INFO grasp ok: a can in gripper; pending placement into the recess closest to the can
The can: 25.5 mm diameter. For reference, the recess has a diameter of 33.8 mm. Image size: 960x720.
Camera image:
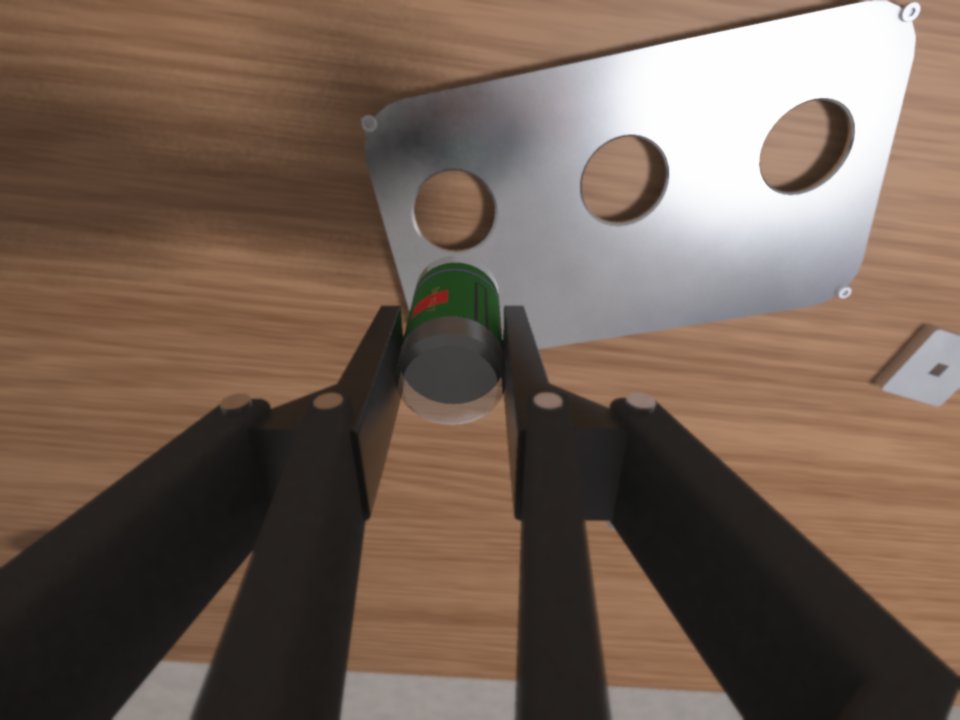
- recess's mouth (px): [454, 213]
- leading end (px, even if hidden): [457, 292]
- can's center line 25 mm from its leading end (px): [454, 332]
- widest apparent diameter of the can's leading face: 69 px
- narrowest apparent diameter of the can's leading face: 63 px
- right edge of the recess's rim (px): [494, 219]
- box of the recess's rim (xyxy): [414, 171, 495, 252]
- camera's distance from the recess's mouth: 21.6 cm
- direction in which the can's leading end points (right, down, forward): [-0.01, -0.54, 0.84]
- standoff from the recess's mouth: 65 mm
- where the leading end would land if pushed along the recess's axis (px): [462, 225]
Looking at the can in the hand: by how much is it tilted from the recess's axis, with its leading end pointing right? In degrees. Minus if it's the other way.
0
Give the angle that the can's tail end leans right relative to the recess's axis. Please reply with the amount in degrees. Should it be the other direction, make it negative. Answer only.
0
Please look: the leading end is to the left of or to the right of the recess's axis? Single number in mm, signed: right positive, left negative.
4
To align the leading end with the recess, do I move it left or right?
left
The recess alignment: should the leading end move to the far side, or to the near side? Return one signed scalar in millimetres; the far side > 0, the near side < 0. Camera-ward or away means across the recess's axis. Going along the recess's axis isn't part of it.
-5
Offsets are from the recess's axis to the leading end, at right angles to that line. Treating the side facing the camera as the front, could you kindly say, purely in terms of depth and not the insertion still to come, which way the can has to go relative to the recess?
Toward the front
